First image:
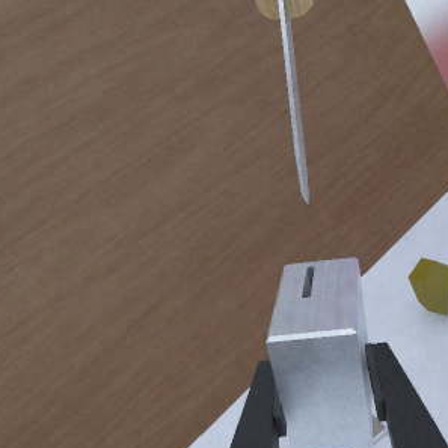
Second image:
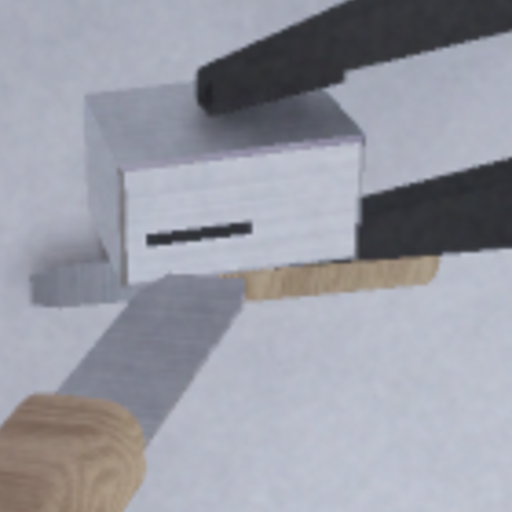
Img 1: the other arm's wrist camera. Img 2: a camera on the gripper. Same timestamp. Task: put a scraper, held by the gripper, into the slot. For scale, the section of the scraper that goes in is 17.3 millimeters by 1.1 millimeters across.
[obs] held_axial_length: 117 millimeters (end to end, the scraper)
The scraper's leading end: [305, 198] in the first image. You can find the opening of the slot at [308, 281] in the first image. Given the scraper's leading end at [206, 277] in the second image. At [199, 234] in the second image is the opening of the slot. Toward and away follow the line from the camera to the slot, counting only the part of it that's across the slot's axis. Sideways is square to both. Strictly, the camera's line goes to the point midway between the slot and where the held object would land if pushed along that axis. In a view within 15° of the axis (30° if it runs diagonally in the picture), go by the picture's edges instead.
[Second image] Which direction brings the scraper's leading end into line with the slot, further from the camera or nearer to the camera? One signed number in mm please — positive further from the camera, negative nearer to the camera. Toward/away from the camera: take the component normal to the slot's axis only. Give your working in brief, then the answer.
The second image: leading end at [206, 277], slot at [199, 234]
The first image: leading end at [305, 198], slot at [308, 281]
Let g be the gap along the axis, d the offset away from the second image's camera, and s the offset to the right in the second image
s ≈ -2.4 mm
In the second image it looks 6.4 mm out along the axis: 0.45 g + 0.89 d + 0.01 s = 6.4
In the first image it looks 21.4 mm out along the axis: 0.9 g - 0.13 d - 0.42 s = 21.4
Solving: g = 22.1 mm, d = -3.9 mm
=> 3.9
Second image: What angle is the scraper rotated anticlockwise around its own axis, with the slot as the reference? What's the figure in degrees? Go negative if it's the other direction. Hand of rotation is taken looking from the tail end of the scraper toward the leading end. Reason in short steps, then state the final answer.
Across its leading end, its midline runs from [168, 274] to [245, 280]
Matched to the slot, that would run from [168, 273] to [245, 282]
So it's rolled about 3° anticlockwise
=> 3
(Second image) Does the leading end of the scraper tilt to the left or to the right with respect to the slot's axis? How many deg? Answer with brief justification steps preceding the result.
Leading end at [206, 277]
50 mm back along its center line: [85, 436]
If it were straight, that would be at [291, 436]
The difference has a component of 180.7 px to the left
At about 7.58 px/mm, that's 180.7 / 7.58 = 23.8 mm
Its tail end leans asin(23.8 / 50) = 28° that way, so its leading end points to the right
=> 28° right
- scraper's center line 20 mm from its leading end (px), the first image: [296, 121]
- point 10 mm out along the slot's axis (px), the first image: [302, 248]
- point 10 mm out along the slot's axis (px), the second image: [212, 257]
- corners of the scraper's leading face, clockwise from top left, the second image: [168, 273], [245, 279], [245, 282], [168, 276]
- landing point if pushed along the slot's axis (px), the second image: [177, 223]
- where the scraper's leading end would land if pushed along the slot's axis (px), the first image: [318, 274]
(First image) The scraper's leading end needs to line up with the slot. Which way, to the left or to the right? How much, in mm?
3.0 mm left
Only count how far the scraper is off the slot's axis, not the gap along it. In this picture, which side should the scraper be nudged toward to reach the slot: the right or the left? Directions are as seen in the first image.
It should be nudged toward the left.
